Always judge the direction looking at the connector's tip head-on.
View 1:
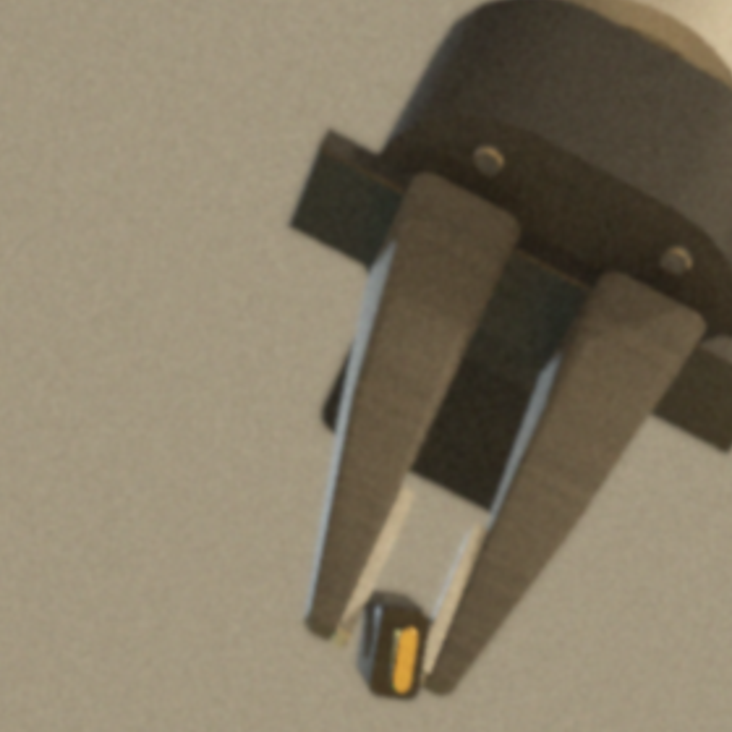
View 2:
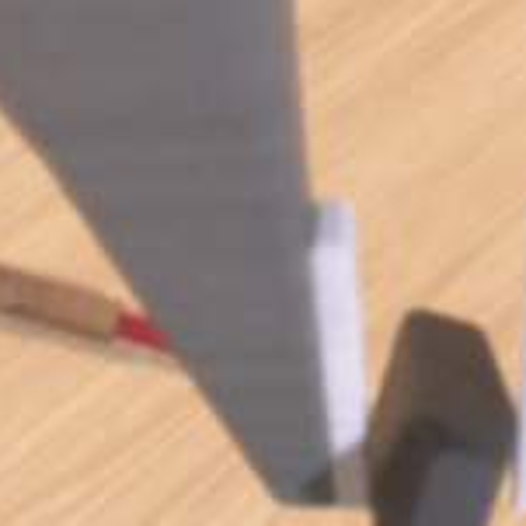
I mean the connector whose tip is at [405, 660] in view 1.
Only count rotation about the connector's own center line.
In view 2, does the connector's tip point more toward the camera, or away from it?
away
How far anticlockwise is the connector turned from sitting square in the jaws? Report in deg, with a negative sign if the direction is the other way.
18
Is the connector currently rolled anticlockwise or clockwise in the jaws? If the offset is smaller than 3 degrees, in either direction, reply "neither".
anticlockwise
